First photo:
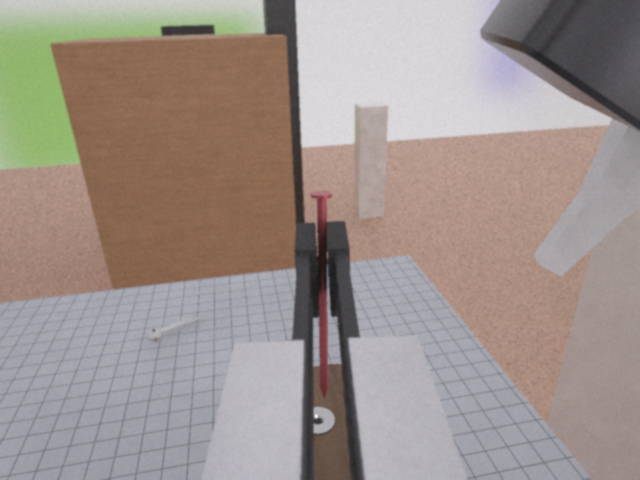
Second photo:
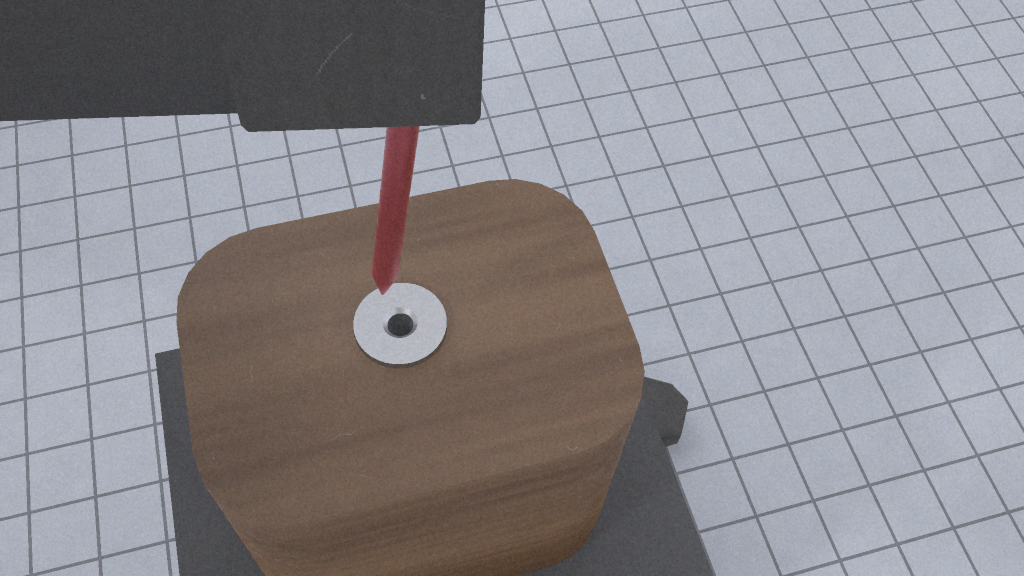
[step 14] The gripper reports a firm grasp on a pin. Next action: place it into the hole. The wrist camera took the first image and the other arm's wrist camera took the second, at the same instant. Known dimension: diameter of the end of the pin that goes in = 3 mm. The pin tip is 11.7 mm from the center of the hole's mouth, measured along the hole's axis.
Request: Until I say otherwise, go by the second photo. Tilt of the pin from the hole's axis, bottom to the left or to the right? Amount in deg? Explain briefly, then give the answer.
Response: Bottom at (382, 293)
30 mm back along its center line: (402, 129)
If it were straight, that would be at (358, 126)
The difference has a component of 43.8 px to the right
At about 10.96 px/mm, that's 43.8 / 10.96 = 4.0 mm
Its tail end leans asin(4.0 / 30) = 8° that way, so its bottom points to the left
=> 8 degrees left
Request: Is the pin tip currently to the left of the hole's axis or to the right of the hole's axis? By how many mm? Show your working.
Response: Bottom at (382, 293), hole at (400, 322)
Gap along the axis ≈ 11.7 mm
Pushed straight in, it lands at (389, 339)
Its miss has a component of 12.9 px to the left
Scale that way ≈ 7.84 px/mm
Offset = 12.9 / 7.84 = 1.6 mm
=> 1.6 mm left
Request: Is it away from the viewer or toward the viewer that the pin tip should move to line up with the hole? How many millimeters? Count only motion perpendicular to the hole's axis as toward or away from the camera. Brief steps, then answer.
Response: The second photo: bottom at (382, 293), hole at (400, 322)
The first photo: bottom at (324, 398), hole at (318, 419)
Let g be the gap along the axis, d the offset away from the second photo's camera, and s the offset to the right in the second photo
s ≈ -1.6 mm
In the second photo it looks 3.7 mm out along the axis: 0.49 g + 0.87 d + 0.01 s = 3.7
In the first photo it looks 6.9 mm out along the axis: 0.68 g - 0.05 d + 0.73 s = 6.9
Solving: g = 11.7 mm, d = -2.3 mm
=> 2.3 mm away
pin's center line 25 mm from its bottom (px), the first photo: (323, 334)
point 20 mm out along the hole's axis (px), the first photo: (316, 376)
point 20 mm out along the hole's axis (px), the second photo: (389, 235)
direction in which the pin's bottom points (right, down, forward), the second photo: [-0.17, 0.51, 0.84]
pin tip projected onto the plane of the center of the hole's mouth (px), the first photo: (324, 422)
